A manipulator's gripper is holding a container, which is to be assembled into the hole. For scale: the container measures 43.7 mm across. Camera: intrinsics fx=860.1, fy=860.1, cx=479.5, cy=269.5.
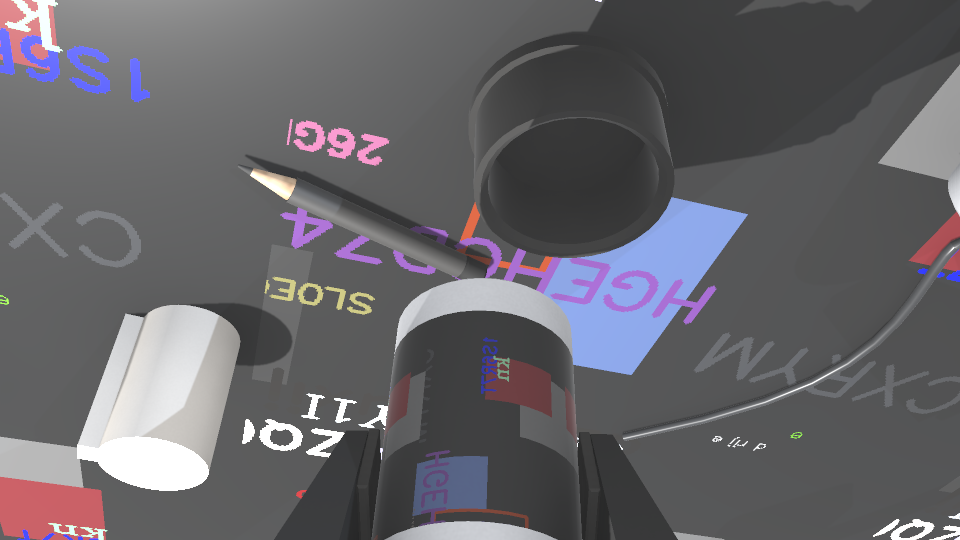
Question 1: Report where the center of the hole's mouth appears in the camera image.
(573, 190)
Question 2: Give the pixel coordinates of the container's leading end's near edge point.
(479, 277)
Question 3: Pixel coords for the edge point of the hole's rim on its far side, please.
(572, 248)
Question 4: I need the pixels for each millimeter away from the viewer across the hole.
2.6
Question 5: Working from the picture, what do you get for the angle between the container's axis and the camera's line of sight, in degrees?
52°
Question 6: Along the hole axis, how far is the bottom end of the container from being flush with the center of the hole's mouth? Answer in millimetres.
42 mm
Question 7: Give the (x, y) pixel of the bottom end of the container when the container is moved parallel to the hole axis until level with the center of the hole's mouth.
(485, 214)
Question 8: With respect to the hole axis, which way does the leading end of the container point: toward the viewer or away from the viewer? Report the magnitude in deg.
away, 1°
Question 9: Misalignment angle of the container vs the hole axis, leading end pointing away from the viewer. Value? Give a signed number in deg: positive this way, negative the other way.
1
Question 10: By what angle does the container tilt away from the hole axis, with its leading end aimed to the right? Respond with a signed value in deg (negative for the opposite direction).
1
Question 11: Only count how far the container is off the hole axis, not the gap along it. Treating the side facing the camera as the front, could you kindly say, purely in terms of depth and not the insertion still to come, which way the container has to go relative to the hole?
Toward the front
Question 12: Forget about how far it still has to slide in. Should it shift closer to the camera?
Yes
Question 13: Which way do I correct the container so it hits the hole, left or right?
right
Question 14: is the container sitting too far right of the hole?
no
